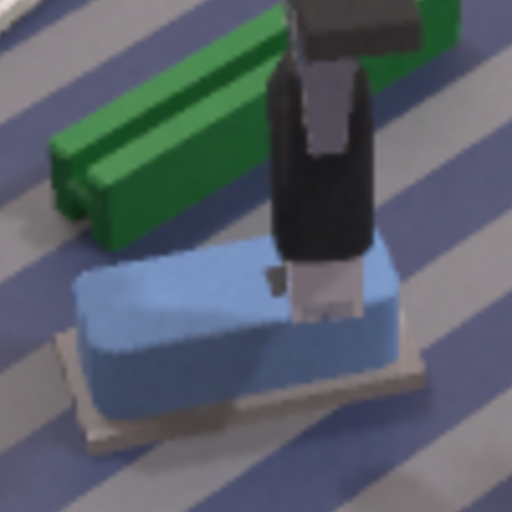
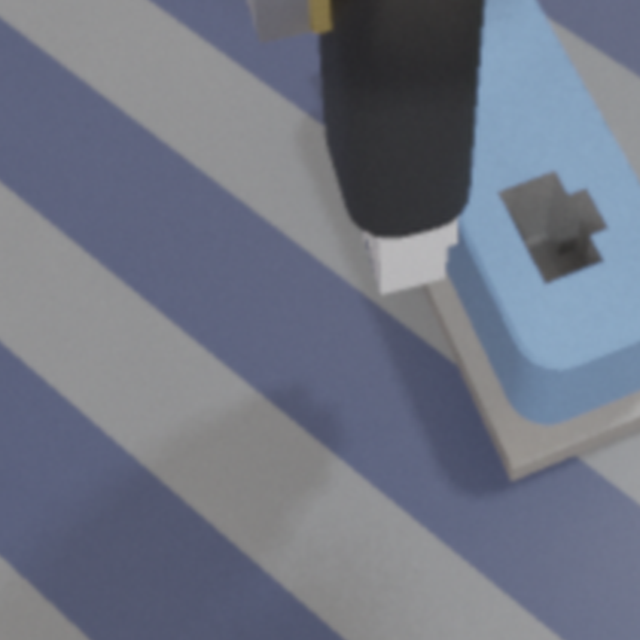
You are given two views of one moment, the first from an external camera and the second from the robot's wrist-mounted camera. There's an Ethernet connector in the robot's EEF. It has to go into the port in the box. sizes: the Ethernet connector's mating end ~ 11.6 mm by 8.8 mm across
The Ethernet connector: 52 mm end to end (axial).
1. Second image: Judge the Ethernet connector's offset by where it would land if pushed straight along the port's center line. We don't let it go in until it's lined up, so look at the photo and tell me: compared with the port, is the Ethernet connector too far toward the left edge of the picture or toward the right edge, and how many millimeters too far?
Toward the left edge, 15.8 mm
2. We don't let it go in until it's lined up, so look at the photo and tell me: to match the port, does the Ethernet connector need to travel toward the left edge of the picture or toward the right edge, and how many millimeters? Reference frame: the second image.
Toward the right edge, 15.8 mm
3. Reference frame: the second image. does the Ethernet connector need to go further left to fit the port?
no
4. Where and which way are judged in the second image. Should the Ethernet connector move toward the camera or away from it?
away
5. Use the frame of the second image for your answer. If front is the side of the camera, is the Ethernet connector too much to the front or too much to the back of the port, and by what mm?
Too much to the front, 7.7 mm.
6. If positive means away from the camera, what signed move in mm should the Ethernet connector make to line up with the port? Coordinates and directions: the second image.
+7.7 mm
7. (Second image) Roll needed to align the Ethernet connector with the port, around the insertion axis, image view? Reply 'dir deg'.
ccw 6.9
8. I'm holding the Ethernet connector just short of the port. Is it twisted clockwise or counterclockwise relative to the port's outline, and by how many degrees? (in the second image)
Clockwise, 6.9 degrees.
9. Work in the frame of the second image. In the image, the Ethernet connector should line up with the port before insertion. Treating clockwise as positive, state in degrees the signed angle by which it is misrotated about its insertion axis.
+6.9°
